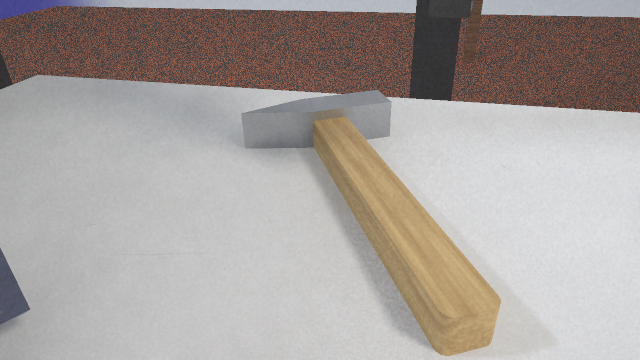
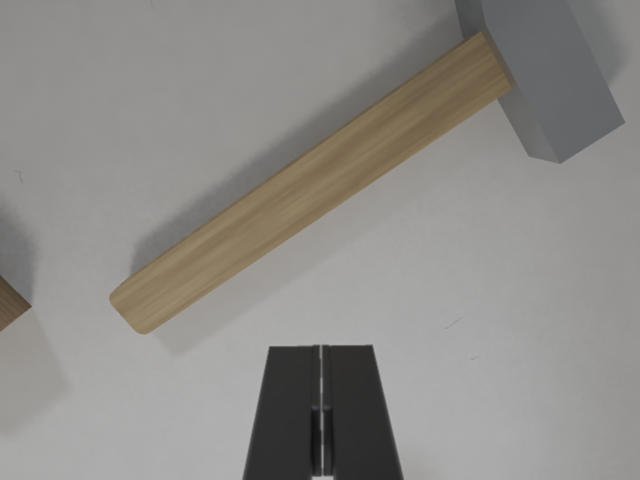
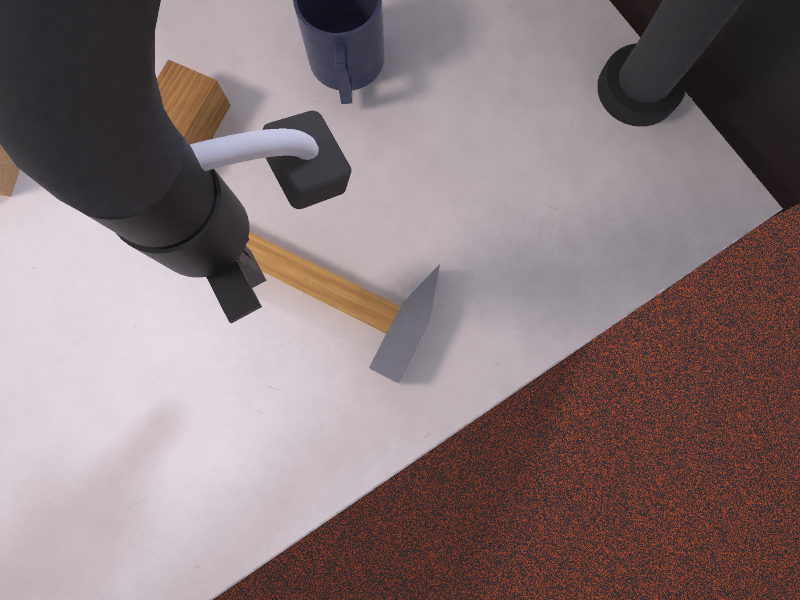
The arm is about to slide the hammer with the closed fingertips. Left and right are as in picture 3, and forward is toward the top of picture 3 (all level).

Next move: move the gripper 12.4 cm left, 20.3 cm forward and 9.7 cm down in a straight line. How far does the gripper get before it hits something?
About 19.9 cm
